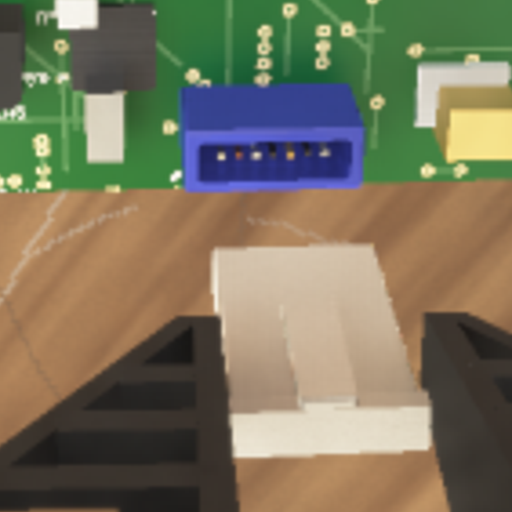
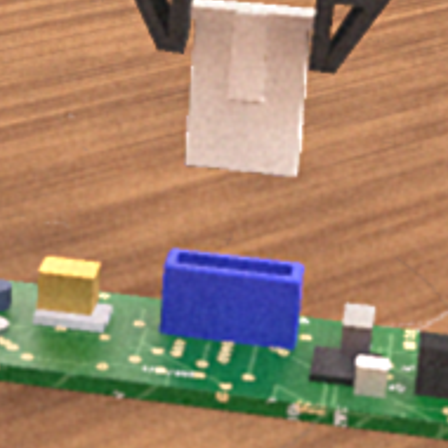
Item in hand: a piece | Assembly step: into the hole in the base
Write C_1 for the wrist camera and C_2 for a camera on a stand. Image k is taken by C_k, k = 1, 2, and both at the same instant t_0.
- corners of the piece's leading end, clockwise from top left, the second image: (187, 157), (298, 169), (296, 178), (184, 166)
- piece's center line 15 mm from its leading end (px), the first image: (311, 355)
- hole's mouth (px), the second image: (234, 264)
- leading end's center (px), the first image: (292, 262)
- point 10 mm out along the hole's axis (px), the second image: (239, 202)
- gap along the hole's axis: 14.3 mm
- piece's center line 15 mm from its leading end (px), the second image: (248, 73)
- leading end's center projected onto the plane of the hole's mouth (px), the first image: (276, 189)
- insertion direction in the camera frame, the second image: [-0.04, 0.96, 0.27]
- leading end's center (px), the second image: (241, 167)
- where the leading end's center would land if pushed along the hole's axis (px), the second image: (234, 255)
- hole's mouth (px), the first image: (275, 161)
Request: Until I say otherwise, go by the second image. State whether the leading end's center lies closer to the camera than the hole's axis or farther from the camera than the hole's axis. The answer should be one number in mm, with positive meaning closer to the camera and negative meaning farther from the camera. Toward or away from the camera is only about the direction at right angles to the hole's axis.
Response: -3.7
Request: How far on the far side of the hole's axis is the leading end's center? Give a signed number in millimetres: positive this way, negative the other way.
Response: 3.7
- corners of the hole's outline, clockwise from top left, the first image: (197, 143), (353, 140), (350, 179), (197, 183)
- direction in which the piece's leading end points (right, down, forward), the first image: [-0.07, -0.42, 0.90]
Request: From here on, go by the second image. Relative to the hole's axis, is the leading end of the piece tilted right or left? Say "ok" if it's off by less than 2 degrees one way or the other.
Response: ok
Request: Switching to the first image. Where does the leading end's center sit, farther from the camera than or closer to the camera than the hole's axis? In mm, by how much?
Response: 3.7 mm farther
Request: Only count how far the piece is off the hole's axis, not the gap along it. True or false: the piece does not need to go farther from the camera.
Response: True
